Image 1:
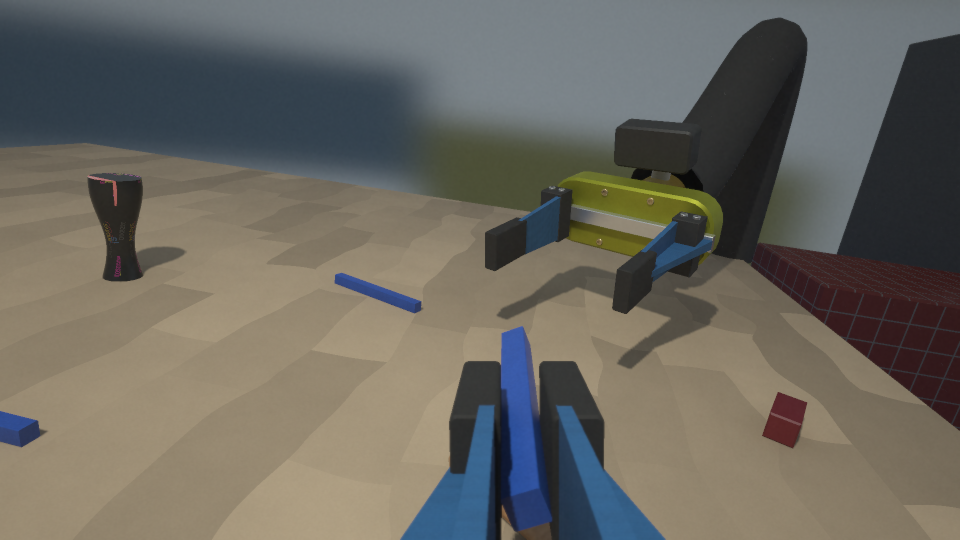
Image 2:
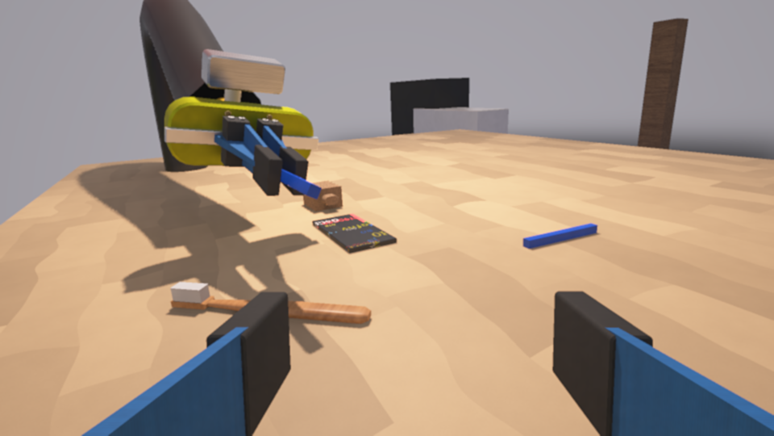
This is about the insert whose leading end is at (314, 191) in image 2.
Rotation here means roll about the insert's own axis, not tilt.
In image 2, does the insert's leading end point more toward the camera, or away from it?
toward
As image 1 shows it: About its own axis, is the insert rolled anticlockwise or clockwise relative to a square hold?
anticlockwise
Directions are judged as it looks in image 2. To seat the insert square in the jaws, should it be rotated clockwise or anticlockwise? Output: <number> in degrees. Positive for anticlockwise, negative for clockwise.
20
